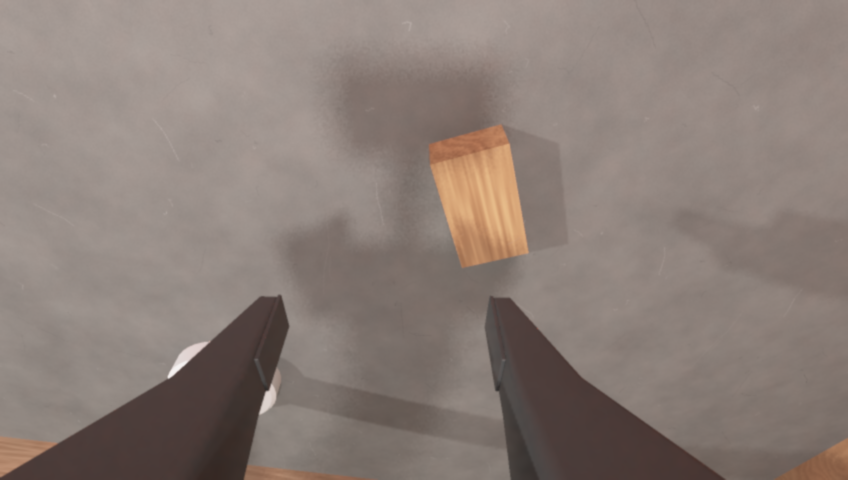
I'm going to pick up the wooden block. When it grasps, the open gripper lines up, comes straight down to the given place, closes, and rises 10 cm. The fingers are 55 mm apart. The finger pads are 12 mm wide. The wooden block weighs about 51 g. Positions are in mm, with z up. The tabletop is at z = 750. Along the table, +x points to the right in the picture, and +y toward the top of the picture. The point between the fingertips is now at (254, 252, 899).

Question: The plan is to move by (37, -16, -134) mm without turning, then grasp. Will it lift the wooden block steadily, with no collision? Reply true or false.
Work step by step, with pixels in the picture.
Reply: Open fingertips: (419, 150) and (518, 151)
Their height above the table: 15 mm
Way in: clear.
The fingers overlap it by 11 mm from their tips.
Width at the pads: 45 mm
Once gripped, the pads press on it about 10° from head-on.
Weight: about 51 g
Center of mass: (480, 200), 34 mm horizontally from the middle of where it's gripped
The pads can hold that.
Answer: true

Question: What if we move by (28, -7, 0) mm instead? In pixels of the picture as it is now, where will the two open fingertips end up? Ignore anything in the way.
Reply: (391, 328) and (583, 328)

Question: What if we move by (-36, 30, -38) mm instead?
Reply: (177, 147) and (360, 150)
